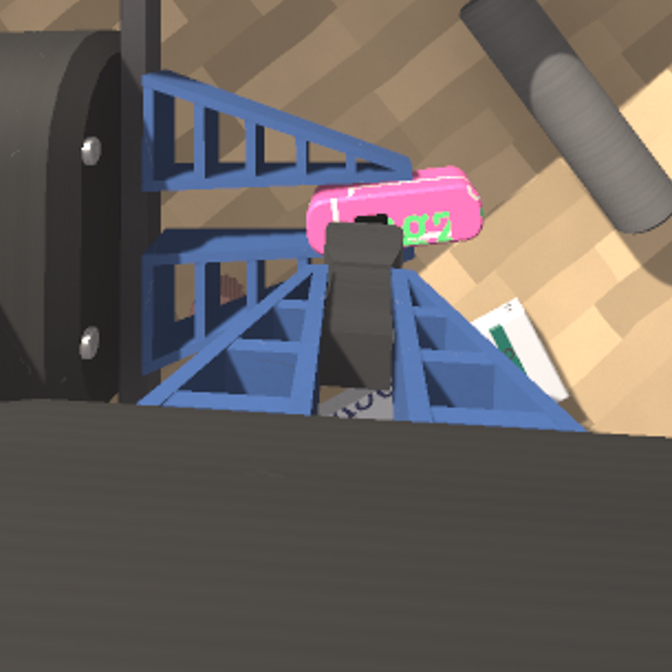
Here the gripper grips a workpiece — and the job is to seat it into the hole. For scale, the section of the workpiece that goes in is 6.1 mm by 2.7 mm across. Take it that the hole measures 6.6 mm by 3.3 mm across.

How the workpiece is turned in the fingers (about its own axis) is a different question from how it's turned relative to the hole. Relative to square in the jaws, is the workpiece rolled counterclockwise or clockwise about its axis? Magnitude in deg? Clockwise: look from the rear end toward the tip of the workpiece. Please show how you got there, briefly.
Across its tip, its midline runs from (349, 228) to (381, 230)
Square in the fingers, that would run from (349, 228) to (381, 230)
So it's rolled about 0°
Final answer: 0°
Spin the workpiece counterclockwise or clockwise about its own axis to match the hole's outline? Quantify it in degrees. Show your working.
Across its tip, its midline runs from (349, 228) to (381, 230)
Matched to the hole, that would run from (349, 231) to (381, 228)
So it's rolled about 9° clockwise
Final answer: counterclockwise, 9°
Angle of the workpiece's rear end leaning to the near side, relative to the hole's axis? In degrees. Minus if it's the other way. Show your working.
If it were straight, the workpiece would be seen about 18° from end-on
It's seen about 18° from end-on
Its rear end leans 18 - 18 = 0°
Final answer: 0
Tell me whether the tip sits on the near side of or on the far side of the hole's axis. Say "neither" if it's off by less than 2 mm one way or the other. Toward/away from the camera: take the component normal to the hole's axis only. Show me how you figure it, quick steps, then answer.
Tip at (365, 229), hole at (371, 223)
Gap along the axis ≈ 6.0 mm
Pushed straight in, it lands at (366, 220)
Its miss has a component of 3.3 px to the near side
Scale that way ≈ 5.21 px/mm
Offset = 3.3 / 5.21 = 0.6 mm
Final answer: neither
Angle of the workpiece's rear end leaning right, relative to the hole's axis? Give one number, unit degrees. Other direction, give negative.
-1
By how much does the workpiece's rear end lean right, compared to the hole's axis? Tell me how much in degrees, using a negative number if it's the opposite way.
-1
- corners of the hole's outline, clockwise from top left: (353, 216), (387, 213), (389, 230), (355, 233)
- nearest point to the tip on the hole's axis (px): (371, 233)
